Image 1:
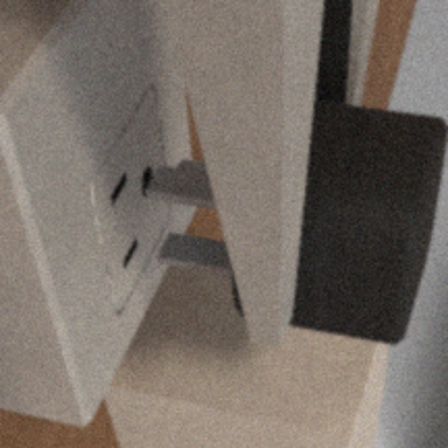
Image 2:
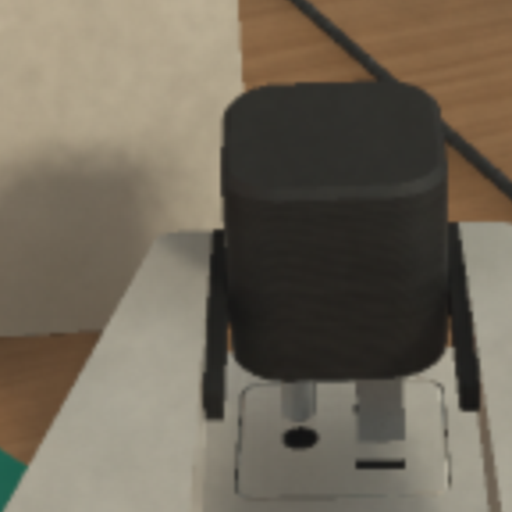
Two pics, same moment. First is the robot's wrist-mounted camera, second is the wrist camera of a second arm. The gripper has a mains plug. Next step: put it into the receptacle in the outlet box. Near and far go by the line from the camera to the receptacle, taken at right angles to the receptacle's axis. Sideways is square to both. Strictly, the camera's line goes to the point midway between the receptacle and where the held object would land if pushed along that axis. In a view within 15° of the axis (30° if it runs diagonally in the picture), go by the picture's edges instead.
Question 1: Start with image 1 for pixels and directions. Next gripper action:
Shift the mains plug 2.0 mm toward the bottom of the picture and 1.7 mm further from the camera. Then push it straight in.
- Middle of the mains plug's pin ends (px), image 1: [167, 195]
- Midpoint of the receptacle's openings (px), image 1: [135, 203]
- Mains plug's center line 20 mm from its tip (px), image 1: [282, 214]
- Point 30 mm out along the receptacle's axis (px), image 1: [304, 233]
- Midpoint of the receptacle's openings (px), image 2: [342, 437]
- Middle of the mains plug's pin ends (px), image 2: [342, 412]
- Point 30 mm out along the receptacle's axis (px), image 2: [336, 253]
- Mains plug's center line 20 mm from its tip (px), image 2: [338, 290]
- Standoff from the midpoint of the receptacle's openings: 6.2 mm
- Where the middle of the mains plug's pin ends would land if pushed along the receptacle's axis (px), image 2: [343, 448]
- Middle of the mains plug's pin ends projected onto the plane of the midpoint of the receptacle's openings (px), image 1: [133, 189]
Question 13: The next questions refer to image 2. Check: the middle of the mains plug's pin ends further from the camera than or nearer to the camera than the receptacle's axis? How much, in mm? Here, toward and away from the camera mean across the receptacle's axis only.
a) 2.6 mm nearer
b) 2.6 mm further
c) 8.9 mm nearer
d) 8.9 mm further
a
